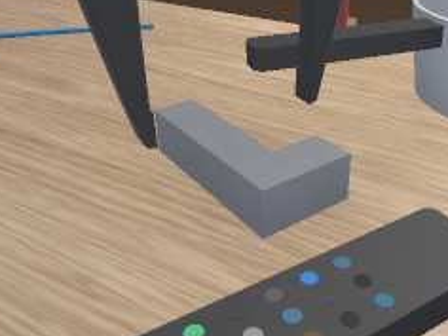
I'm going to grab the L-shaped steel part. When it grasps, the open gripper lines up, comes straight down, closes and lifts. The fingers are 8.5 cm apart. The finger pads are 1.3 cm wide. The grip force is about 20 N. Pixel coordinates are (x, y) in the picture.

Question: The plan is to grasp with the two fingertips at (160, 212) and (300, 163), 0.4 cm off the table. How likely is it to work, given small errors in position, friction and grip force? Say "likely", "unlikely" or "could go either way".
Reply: could go either way
